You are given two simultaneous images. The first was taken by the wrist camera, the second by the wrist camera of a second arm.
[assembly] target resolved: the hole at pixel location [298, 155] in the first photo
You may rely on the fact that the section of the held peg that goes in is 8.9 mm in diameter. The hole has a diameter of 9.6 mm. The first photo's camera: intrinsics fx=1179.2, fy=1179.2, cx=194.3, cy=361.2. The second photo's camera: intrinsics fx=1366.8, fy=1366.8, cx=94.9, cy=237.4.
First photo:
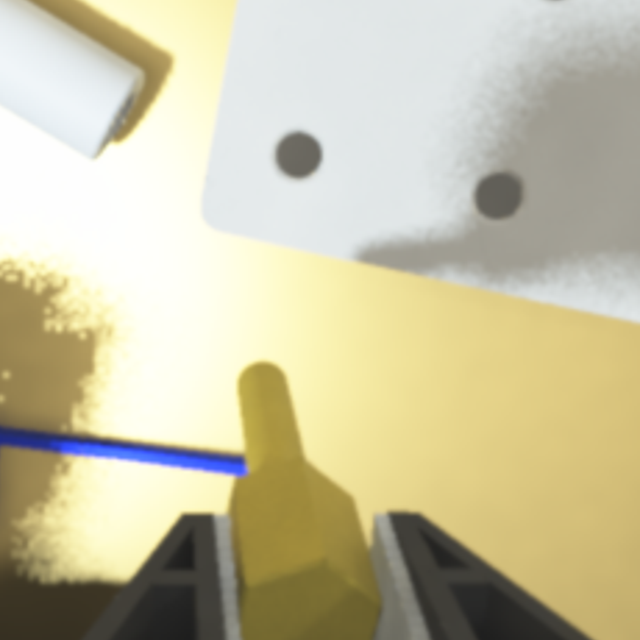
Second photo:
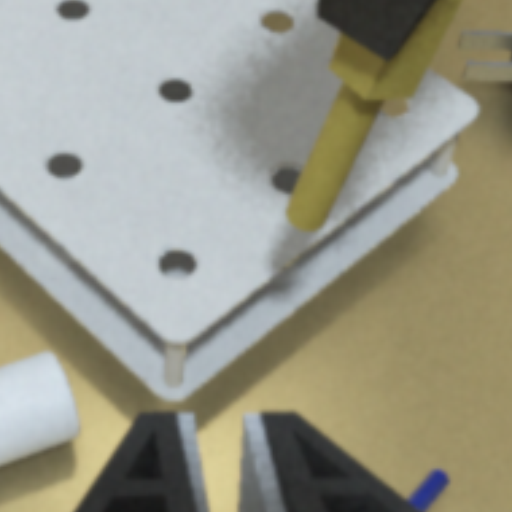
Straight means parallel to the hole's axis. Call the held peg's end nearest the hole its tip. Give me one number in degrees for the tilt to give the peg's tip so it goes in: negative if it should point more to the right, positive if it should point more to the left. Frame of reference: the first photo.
-8°
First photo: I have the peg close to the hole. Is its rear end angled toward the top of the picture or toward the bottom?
Bottom
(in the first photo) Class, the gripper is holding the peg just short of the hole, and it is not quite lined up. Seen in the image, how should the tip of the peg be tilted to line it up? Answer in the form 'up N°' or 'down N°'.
down 7°
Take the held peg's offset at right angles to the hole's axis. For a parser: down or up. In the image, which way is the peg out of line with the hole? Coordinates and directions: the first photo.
down
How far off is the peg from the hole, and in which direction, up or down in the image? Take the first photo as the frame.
33.2 mm down
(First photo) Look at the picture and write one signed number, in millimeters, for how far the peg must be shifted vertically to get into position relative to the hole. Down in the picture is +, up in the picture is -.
-33.2 mm
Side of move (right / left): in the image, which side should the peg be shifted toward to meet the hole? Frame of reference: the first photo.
Right
